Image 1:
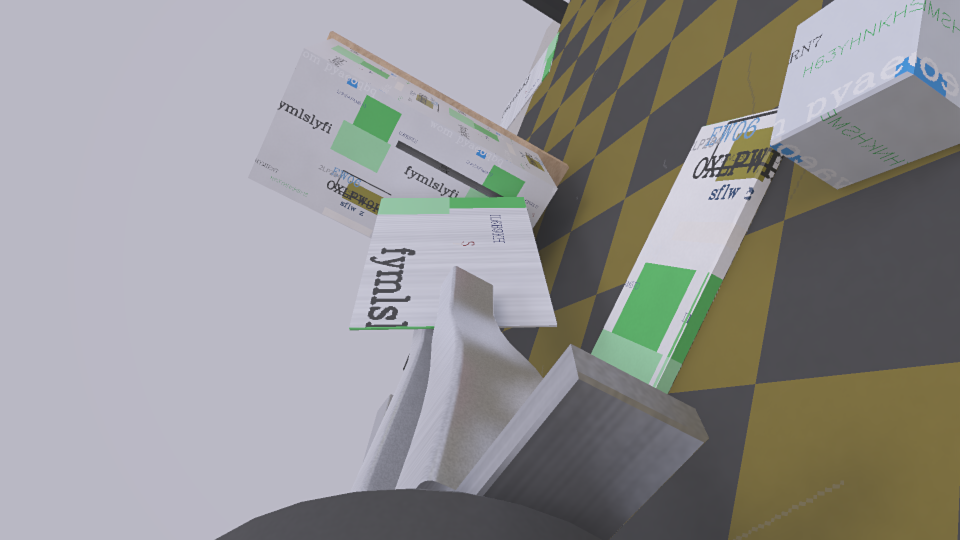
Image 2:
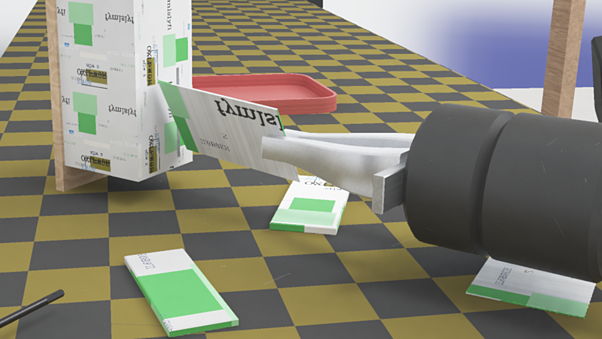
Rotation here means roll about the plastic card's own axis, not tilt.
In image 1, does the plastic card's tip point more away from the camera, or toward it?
away
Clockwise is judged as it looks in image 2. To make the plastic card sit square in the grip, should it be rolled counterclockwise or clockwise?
clockwise
